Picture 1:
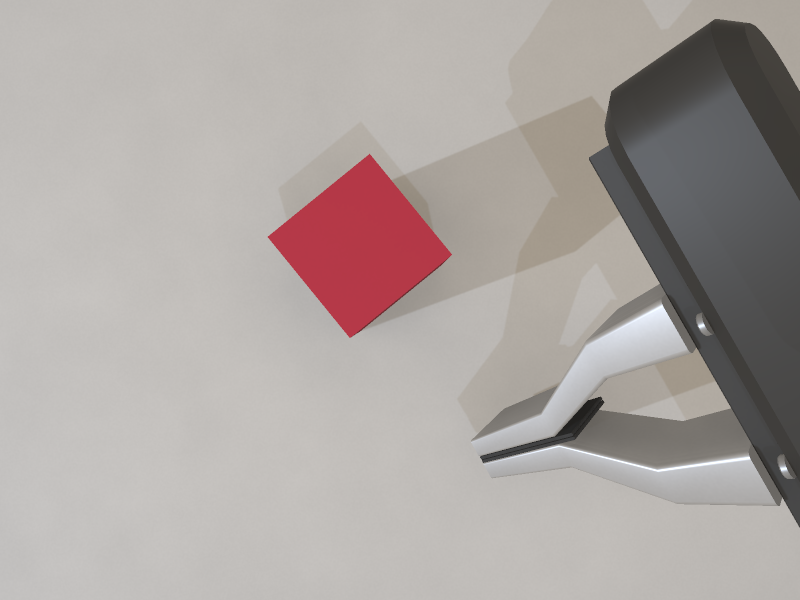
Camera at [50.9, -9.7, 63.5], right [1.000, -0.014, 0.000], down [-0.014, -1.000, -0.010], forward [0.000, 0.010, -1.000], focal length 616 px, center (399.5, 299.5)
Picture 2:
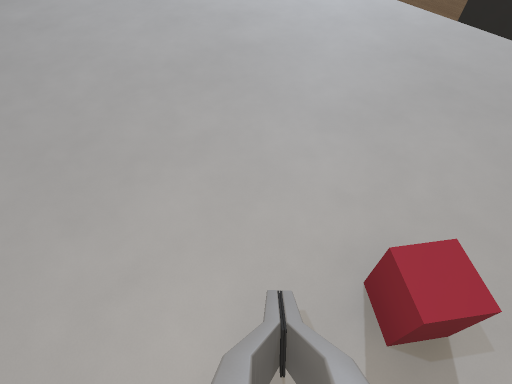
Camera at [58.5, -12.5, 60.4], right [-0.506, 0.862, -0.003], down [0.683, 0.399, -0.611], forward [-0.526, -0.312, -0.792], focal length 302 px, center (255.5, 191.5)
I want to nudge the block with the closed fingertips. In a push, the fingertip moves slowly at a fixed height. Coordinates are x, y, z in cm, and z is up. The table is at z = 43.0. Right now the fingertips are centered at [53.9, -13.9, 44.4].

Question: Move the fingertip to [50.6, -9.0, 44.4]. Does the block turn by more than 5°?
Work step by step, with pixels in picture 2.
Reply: The push goes from [279, 309] to [391, 301].
In picture 2, it goes mostly right.
The center of mass is at [420, 294]. Projected to the push's height, it's at [414, 299].
The push's line passes through the center of mass.
Pushing right, through the center of mass, slides it with almost no turn.
Answer: No.

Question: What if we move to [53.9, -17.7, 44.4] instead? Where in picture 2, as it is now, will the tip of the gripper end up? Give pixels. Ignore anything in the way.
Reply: [217, 273]
